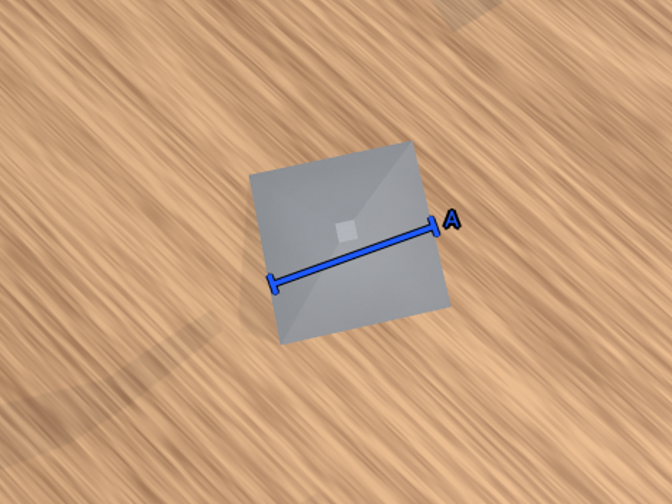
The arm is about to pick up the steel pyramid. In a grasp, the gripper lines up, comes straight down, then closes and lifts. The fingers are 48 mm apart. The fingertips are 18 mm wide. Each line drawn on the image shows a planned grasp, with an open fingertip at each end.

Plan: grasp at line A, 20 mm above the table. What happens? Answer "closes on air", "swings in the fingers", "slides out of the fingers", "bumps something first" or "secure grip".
slides out of the fingers
